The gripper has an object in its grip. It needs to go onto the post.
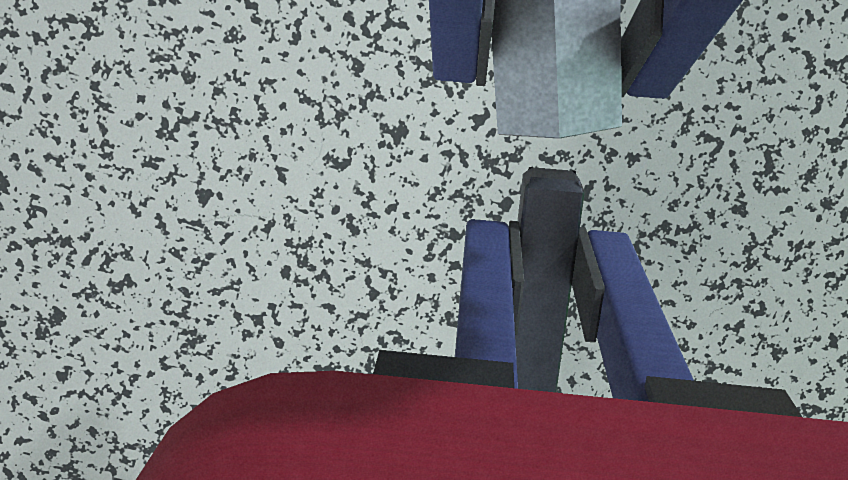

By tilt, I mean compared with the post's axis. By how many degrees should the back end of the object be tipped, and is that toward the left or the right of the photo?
9.2°, toward the right.
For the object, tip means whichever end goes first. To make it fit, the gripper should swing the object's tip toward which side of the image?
Left
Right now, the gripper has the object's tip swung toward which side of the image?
Right
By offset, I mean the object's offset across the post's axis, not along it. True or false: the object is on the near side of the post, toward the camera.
False
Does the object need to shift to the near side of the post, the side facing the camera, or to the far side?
near
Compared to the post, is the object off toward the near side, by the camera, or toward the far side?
Toward the far side, 2.2 mm.
